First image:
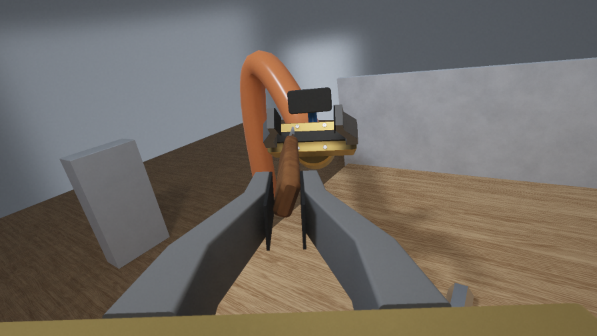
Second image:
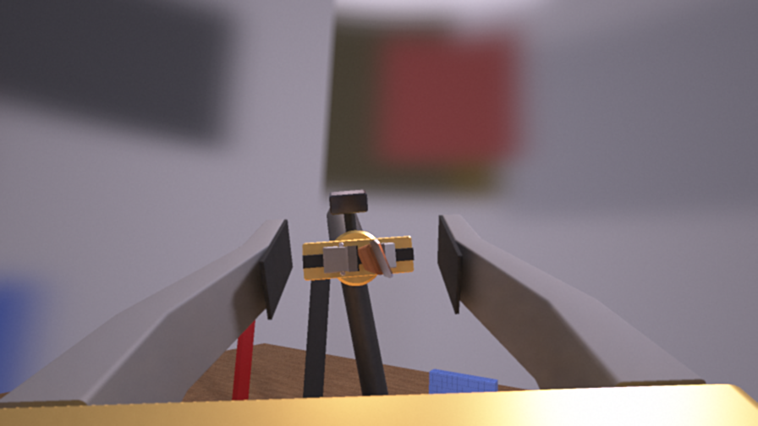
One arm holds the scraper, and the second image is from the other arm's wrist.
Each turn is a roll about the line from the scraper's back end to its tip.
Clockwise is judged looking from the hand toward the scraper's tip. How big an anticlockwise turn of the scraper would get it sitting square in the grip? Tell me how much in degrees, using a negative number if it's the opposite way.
+19
